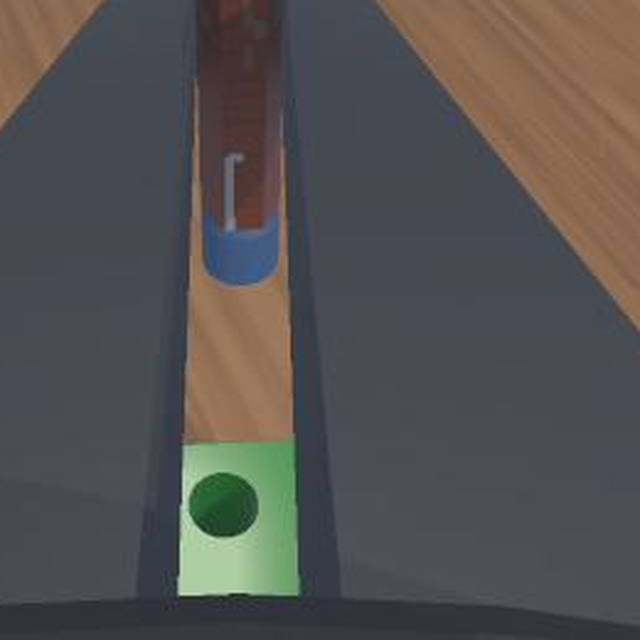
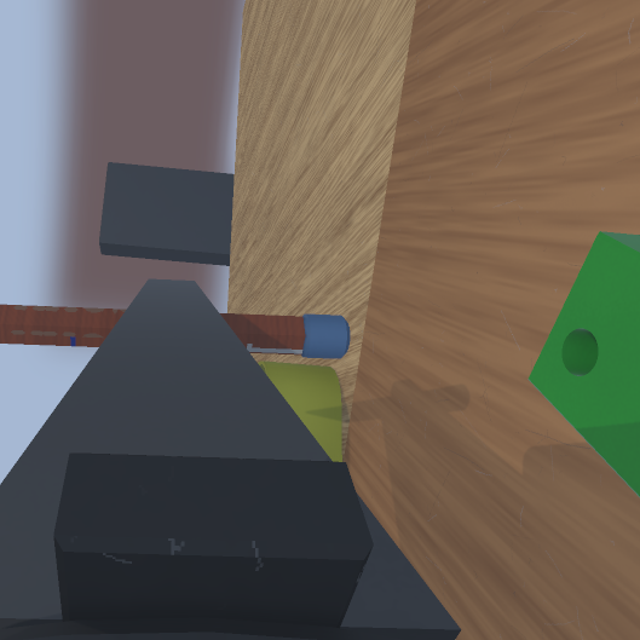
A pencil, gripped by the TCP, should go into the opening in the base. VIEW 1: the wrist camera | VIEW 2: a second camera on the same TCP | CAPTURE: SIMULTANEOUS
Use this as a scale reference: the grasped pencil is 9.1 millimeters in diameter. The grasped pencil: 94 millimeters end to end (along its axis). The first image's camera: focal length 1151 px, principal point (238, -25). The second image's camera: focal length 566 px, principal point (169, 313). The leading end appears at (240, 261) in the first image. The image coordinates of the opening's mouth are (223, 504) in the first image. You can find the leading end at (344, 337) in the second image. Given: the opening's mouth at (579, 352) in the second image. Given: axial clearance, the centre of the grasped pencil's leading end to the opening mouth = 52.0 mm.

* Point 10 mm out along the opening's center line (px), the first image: (226, 462)
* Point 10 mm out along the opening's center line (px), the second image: (534, 348)
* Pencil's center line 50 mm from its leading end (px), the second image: (104, 327)
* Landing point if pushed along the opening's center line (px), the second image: (585, 357)
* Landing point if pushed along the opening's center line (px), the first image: (224, 518)
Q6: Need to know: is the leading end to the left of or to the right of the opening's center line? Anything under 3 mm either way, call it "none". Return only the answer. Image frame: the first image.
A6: none
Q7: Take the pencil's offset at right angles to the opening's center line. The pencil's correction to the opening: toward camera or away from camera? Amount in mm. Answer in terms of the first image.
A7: Away from camera, 2.2 mm.
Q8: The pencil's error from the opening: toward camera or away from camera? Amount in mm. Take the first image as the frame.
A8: Toward camera, 2.2 mm.
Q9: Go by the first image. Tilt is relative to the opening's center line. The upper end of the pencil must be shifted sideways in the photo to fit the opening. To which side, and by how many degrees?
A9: Right, 2°
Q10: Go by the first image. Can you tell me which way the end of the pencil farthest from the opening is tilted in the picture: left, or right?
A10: Left
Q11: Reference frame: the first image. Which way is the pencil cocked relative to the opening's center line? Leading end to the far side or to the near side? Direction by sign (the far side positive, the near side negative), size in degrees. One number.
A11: 1
